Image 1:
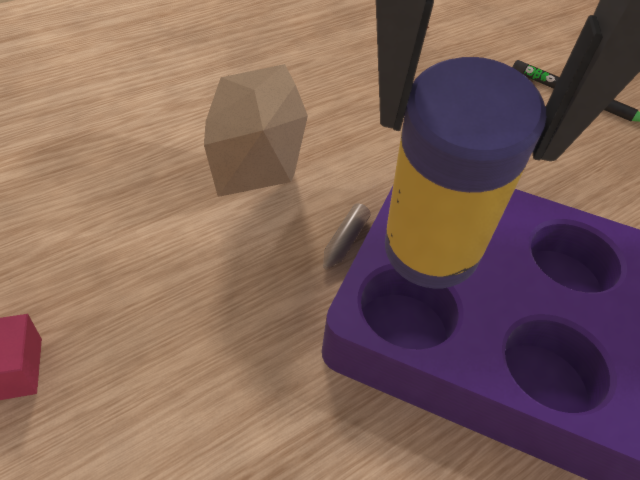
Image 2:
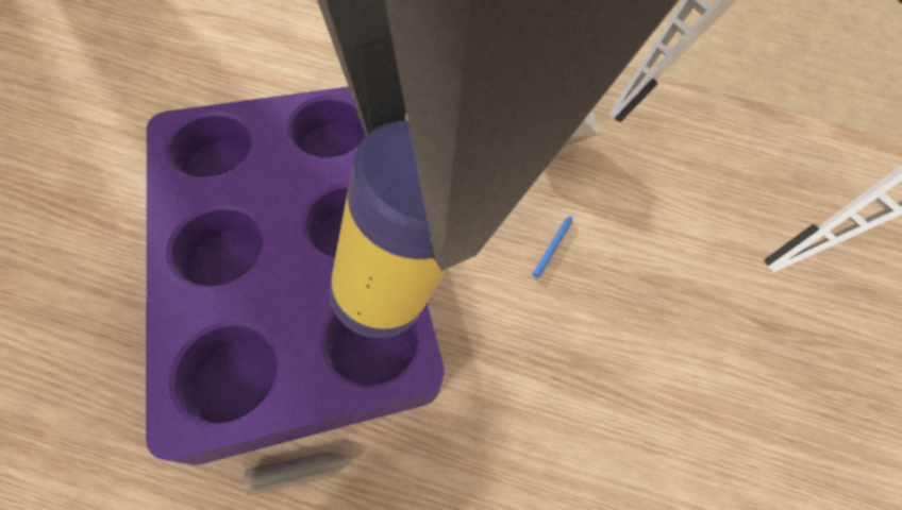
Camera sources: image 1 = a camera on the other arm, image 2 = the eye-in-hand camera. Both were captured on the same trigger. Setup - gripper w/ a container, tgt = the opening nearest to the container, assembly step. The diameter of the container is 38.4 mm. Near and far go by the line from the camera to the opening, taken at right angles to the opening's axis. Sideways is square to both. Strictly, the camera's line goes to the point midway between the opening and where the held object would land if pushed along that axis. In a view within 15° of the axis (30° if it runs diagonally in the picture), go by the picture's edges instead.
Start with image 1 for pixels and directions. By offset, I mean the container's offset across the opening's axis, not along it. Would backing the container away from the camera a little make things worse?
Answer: No

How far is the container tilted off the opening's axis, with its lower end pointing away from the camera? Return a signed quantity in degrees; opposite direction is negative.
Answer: 13

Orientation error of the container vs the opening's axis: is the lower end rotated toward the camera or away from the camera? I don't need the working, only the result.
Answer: Away

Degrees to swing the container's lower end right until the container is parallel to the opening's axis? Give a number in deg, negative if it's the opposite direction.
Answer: -1
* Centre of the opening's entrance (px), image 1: [410, 304]
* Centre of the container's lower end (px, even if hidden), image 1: [432, 247]
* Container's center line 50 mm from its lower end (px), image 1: [454, 173]
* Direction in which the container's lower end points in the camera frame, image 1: [0.03, 0.50, 0.87]
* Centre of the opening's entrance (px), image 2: [371, 337]
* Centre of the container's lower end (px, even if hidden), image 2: [376, 295]
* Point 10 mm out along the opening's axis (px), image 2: [370, 331]
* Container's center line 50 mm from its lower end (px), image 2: [401, 233]
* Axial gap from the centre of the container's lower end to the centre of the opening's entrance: 48.5 mm
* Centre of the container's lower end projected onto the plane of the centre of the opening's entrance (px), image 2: [382, 331]
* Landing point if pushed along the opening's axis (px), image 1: [409, 314]

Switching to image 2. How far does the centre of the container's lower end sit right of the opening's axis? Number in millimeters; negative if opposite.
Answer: 5.9

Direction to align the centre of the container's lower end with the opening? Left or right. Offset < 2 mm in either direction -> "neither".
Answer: Left
